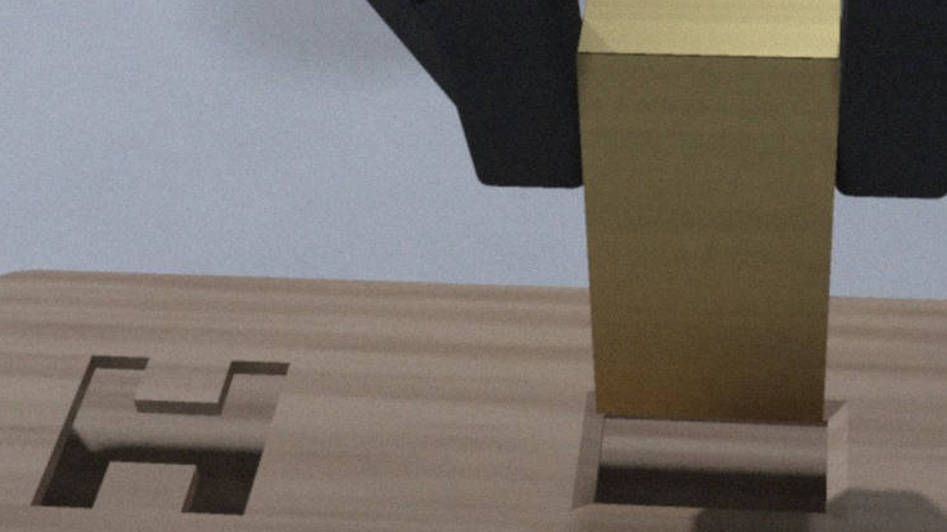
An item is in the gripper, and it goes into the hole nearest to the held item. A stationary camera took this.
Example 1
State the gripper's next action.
It's lined up and straight, so guide it straight in.
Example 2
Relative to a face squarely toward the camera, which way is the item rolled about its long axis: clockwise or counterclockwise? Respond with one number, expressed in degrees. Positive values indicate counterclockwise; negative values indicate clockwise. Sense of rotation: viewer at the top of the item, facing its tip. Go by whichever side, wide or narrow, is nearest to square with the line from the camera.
-3
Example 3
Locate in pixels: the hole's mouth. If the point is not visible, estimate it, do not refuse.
[712, 454]
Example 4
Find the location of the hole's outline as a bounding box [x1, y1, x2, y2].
[592, 405, 828, 506]
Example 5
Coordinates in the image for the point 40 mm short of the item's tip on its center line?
[711, 41]
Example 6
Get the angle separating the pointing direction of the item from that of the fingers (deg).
25 degrees
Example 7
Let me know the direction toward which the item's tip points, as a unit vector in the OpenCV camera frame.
[0.04, 0.75, 0.66]
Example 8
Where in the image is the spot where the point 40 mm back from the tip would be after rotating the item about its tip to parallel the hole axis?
[710, 41]
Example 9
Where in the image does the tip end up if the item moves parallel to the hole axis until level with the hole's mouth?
[712, 451]
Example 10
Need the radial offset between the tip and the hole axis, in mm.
0.5 mm
